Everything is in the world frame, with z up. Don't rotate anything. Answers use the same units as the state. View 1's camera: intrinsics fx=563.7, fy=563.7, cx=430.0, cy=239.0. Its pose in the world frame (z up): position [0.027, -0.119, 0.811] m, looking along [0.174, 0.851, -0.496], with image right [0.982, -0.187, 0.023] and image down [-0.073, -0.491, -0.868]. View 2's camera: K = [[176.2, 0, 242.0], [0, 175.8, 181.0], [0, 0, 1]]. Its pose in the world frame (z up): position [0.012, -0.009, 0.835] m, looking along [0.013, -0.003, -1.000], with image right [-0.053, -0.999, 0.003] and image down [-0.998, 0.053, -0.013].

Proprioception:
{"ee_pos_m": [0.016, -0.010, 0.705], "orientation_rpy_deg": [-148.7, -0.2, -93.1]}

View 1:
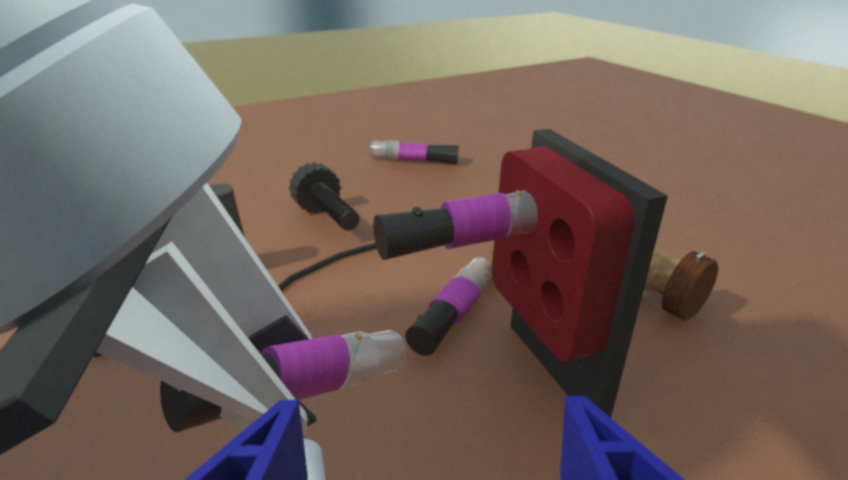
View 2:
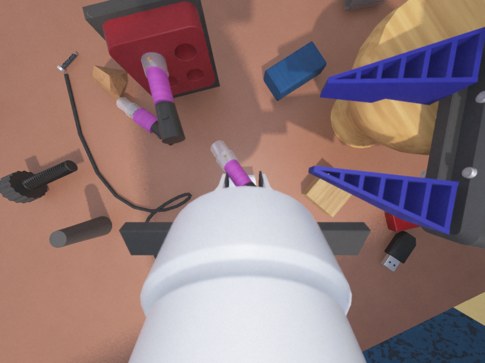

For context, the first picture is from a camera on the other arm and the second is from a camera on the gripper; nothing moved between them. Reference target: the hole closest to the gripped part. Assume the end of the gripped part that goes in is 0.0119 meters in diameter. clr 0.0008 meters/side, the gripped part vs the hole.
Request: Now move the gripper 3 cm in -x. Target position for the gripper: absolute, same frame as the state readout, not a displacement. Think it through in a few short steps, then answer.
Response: Now at [0.016, -0.010, 0.705]
Move by [-0.030, 0.000, 0.000]
x: 0.016 - 0.030 = -0.014
y: -0.010 + 0.000 = -0.010
z: 0.705 + 0.000 = 0.705
Final answer: [-0.014, -0.010, 0.705]
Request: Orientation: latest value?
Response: [-148.7, -0.2, -93.1]
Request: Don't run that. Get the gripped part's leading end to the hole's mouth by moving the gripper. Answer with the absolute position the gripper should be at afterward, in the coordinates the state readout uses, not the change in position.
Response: [0.071, 0.003, 0.707]
